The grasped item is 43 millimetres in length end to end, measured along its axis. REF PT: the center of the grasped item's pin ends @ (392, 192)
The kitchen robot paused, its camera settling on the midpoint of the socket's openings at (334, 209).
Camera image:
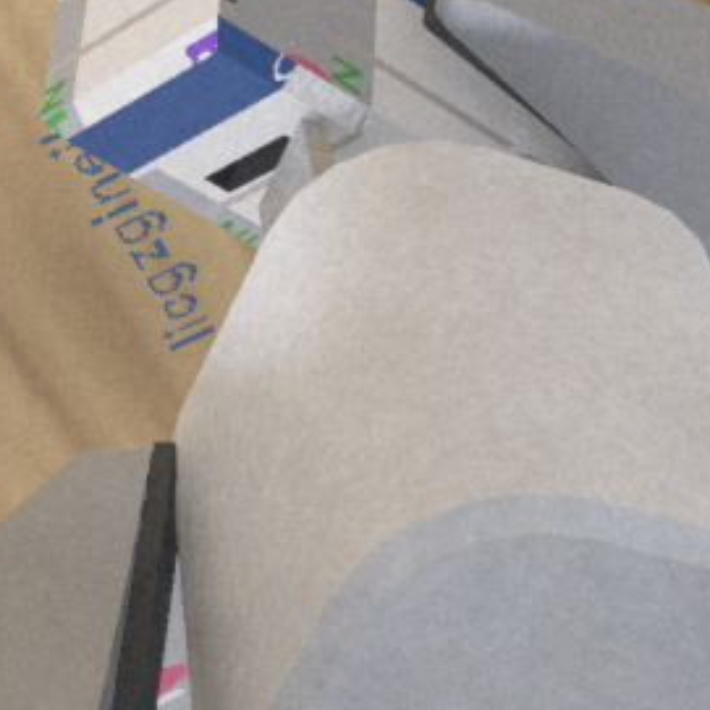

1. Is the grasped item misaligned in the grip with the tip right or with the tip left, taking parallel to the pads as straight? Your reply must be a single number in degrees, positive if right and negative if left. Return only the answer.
-8

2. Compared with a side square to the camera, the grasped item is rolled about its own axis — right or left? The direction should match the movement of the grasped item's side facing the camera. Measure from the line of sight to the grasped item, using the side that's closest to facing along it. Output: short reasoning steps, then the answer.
Across its tip, its midline runs from (278, 158) to (503, 225)
Square to the camera, that would run from (272, 222) to (513, 162)
So it's rolled about 36° right
=> right

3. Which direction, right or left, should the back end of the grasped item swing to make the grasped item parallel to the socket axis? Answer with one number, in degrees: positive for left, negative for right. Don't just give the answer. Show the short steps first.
Tip at (392, 192)
30 mm back along its center line: (485, 559)
If it were straight, that would be at (372, 708)
The difference has a component of 99.8 px right
At about 21.13 px/mm, that's 99.8 / 21.13 = 4.7 mm
Its back end leans asin(4.7 / 30) = 9° that way, so its tip points left
=> 9

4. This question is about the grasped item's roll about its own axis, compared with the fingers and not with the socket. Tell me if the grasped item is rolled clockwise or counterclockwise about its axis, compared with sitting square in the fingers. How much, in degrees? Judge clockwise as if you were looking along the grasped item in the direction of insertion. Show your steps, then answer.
Across its tip, its midline runs from (278, 158) to (503, 225)
Square in the fingers, that would run from (269, 202) to (515, 182)
So it's rolled about 25° clockwise
=> clockwise, 25 degrees

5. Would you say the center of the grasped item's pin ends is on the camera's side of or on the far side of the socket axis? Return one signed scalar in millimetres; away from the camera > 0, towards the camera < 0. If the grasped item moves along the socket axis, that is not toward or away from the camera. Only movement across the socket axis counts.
-4.3

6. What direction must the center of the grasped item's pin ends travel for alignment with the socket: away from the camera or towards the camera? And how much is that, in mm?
away, 4.3 mm

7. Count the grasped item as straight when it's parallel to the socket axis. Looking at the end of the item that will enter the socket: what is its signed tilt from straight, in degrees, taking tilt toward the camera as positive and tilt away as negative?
-23°

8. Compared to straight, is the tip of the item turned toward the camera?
No

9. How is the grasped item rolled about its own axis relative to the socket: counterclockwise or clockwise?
counterclockwise

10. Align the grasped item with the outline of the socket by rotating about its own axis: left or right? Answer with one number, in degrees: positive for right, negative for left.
20

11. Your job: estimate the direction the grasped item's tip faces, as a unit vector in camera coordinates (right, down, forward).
[-0.09, -0.46, 0.88]

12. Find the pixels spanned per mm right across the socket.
16.9

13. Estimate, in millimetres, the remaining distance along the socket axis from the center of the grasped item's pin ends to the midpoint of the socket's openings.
1.4 mm

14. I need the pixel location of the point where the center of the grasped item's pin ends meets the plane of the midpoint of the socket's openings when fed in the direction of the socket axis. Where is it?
(393, 172)
